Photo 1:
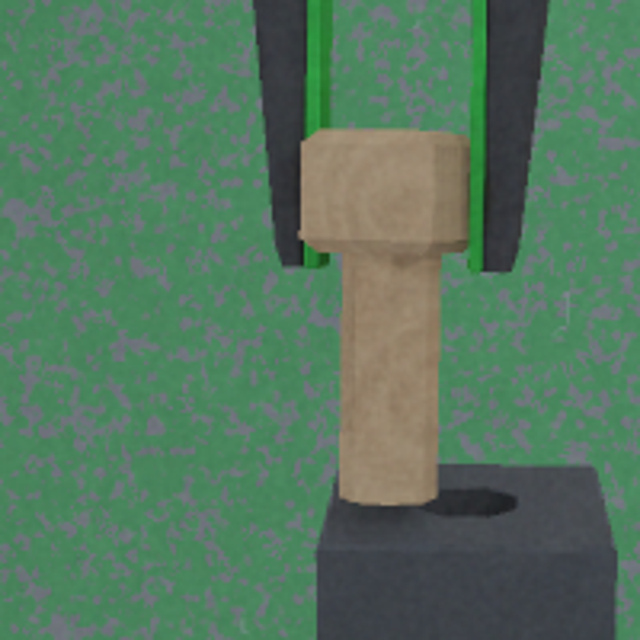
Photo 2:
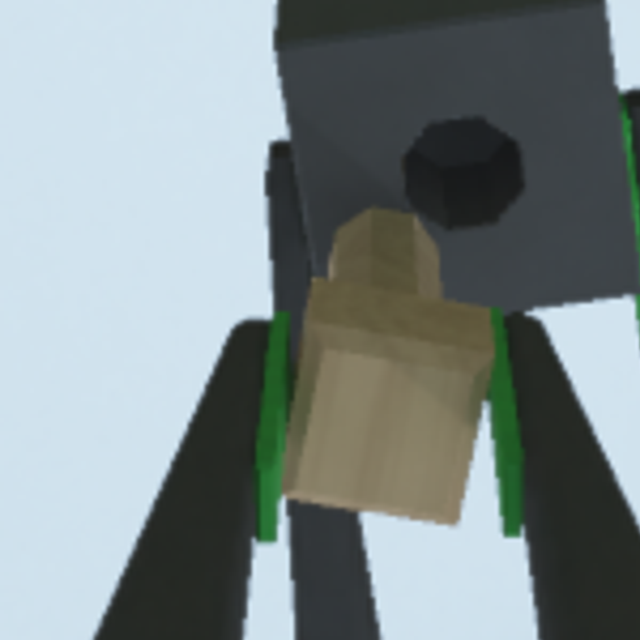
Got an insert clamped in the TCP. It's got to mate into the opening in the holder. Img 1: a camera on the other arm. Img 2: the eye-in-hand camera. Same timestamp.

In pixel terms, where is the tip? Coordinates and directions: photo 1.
(388, 496)
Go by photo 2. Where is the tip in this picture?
(383, 259)
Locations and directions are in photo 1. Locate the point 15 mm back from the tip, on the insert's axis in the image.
(391, 298)
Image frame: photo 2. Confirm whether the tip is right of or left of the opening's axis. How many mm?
5.5 mm left
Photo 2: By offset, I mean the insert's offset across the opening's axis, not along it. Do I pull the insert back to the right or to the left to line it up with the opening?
right
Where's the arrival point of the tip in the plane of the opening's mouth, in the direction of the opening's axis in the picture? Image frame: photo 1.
(388, 518)
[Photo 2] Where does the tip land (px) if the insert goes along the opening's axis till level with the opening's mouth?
(382, 247)
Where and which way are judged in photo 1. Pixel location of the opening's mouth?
(467, 501)
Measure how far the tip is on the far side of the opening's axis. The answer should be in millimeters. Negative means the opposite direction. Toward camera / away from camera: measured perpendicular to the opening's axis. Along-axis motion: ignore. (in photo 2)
5.0
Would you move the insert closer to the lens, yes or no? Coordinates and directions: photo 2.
Yes
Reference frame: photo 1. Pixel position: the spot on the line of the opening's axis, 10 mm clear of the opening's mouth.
(467, 376)
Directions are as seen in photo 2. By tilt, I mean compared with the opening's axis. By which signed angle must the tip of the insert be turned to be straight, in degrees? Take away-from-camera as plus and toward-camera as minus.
-7°
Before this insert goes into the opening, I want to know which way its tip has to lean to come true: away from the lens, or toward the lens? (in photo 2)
Toward the lens
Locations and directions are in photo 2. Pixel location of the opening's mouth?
(462, 174)
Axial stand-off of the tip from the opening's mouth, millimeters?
1.7 mm
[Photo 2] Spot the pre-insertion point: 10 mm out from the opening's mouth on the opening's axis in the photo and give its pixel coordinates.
(469, 244)
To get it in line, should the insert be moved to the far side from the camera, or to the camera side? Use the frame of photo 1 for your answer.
To the far side from the camera, 4.3 mm.
